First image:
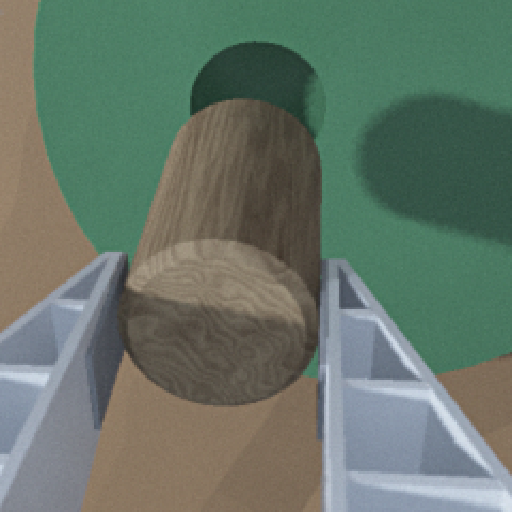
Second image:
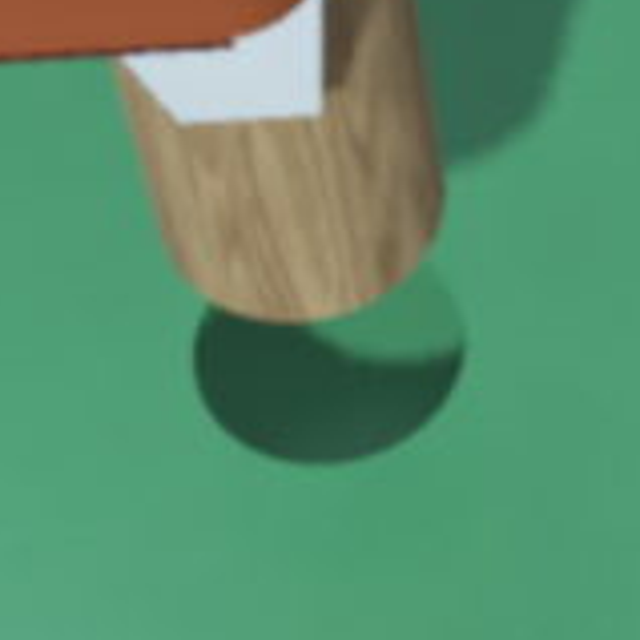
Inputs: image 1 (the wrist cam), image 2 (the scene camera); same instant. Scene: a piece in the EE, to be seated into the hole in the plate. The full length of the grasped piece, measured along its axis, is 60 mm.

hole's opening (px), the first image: (257, 109)
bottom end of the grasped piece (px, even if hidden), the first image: (245, 168)
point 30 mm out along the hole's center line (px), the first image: (248, 164)
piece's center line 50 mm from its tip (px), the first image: (222, 301)
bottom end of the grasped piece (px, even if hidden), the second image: (305, 209)
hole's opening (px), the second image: (330, 346)
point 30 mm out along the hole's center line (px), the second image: (298, 207)
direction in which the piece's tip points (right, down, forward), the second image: [-0.03, 0.57, 0.82]
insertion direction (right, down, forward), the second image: [-0.03, 0.57, 0.82]
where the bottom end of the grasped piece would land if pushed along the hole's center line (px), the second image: (336, 351)
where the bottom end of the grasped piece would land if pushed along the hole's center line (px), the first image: (254, 112)
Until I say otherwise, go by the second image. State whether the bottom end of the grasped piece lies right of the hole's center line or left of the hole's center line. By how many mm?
right, 1 mm
